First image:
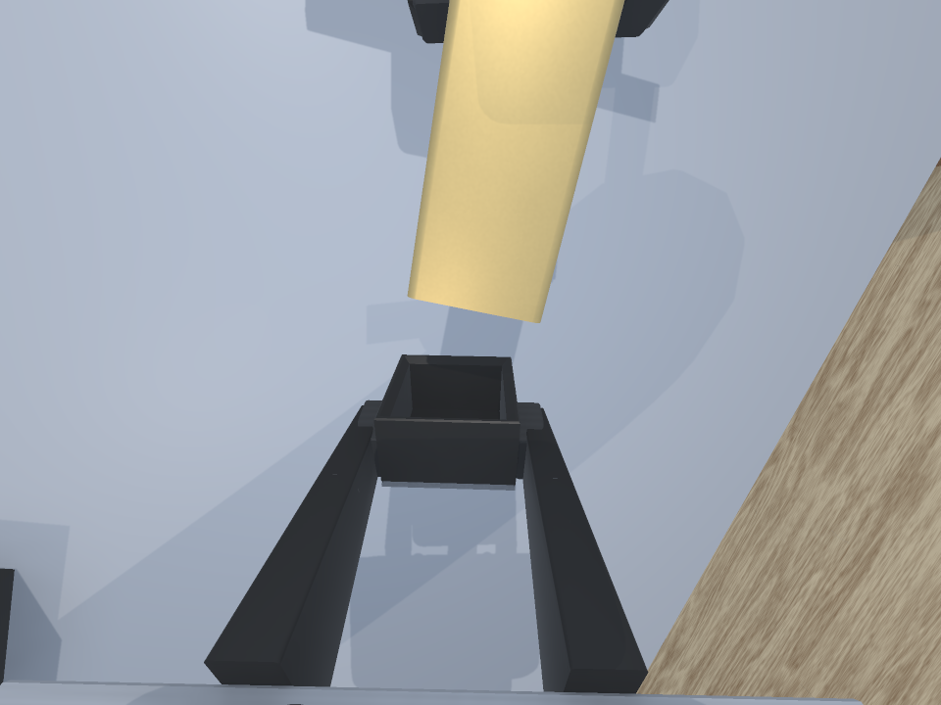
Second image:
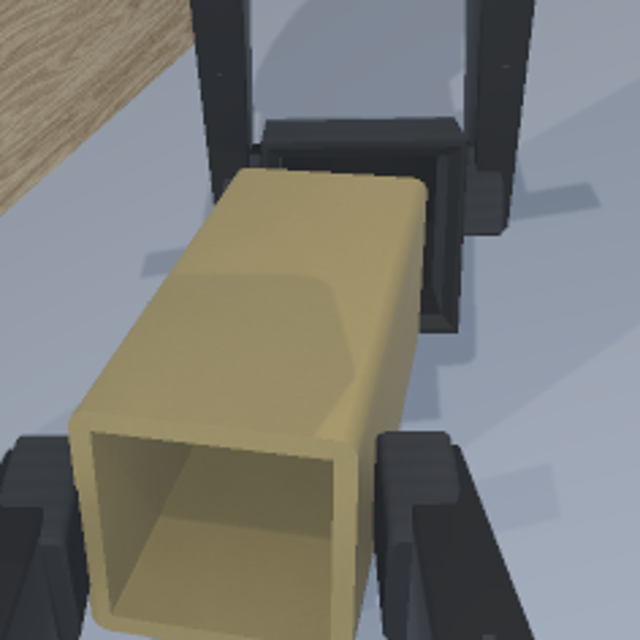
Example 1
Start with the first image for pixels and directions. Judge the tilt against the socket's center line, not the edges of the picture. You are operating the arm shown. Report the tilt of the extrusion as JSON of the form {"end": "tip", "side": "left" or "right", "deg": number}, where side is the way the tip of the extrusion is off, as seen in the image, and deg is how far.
{"end": "tip", "side": "left", "deg": 11}
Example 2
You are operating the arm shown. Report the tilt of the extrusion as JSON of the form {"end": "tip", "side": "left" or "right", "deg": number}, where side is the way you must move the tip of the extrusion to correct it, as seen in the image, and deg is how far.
{"end": "tip", "side": "right", "deg": 11}
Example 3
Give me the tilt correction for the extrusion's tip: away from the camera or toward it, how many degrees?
Away from the camera, 7°
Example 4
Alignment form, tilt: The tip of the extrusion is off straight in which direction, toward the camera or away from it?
The tip is off straight by 7° toward the camera.
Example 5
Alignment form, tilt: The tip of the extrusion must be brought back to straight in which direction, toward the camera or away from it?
The tip must be brought back 7° away from the camera.
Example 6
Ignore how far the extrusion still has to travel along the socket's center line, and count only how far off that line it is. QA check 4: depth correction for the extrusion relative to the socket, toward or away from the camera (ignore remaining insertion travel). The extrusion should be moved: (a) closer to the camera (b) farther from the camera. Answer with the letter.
b
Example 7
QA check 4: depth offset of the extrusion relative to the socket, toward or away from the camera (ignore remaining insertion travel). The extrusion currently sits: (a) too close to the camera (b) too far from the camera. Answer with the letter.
a
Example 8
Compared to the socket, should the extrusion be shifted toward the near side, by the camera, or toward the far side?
Toward the far side, 5 mm.
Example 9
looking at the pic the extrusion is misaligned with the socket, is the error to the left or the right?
to the right
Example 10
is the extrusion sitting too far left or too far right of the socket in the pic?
too far right
